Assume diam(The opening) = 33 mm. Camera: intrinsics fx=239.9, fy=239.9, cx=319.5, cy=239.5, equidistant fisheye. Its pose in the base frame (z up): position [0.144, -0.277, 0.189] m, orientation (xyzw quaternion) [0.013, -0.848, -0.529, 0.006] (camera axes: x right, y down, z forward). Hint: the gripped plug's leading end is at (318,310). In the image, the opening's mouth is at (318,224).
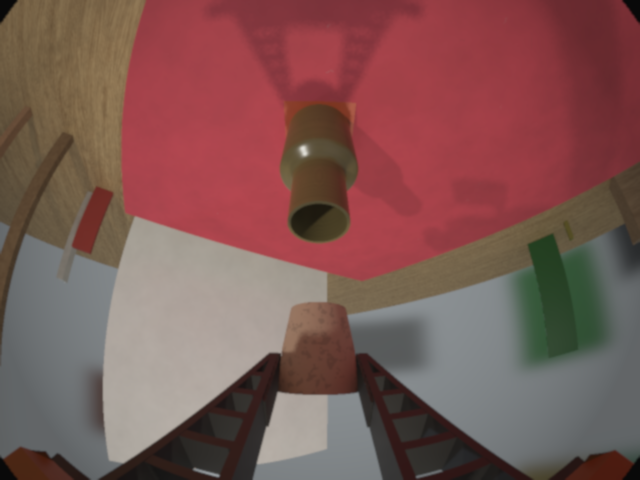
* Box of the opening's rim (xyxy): [290, 203, 347, 241]
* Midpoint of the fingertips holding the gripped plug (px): (318,365)
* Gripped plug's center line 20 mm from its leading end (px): (318,351)
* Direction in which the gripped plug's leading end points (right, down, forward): [0.00, -0.83, 0.56]
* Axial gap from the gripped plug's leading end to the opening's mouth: 50 mm
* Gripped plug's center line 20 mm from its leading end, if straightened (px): (318,351)
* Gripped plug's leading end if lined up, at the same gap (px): (318,306)
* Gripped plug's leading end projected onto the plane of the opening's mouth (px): (318,230)
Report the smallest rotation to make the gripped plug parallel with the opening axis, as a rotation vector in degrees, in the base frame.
[4, 0, 0]
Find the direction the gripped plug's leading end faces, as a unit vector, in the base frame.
[0.00, 0.13, -0.99]
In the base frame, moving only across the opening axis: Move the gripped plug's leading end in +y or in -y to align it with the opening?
-y
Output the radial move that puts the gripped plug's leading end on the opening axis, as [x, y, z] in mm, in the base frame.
[-0.1, -5.2, -1.1]
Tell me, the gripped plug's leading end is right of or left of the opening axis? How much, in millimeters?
0 mm
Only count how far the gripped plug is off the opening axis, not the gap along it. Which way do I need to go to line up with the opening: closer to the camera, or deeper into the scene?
Closer to the camera.
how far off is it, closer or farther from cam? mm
farther, 5 mm
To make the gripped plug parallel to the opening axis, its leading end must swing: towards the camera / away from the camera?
Away
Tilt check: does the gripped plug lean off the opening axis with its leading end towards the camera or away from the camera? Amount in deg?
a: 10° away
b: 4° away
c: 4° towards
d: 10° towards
c
